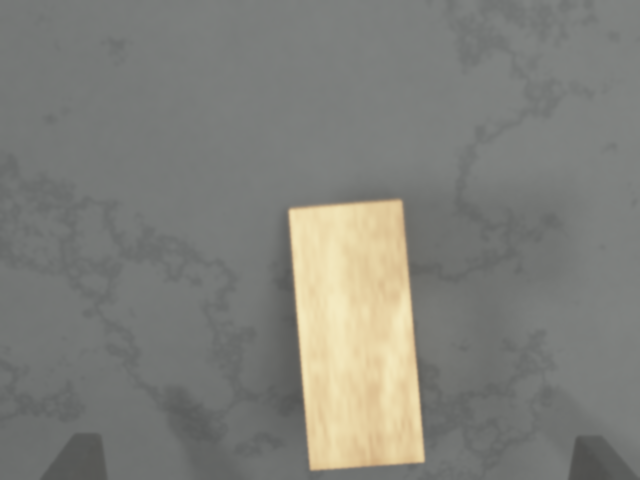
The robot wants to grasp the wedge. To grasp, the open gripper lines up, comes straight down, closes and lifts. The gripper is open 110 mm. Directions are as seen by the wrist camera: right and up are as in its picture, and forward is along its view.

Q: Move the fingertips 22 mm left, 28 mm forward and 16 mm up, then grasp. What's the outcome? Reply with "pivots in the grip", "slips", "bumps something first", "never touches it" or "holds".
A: holds
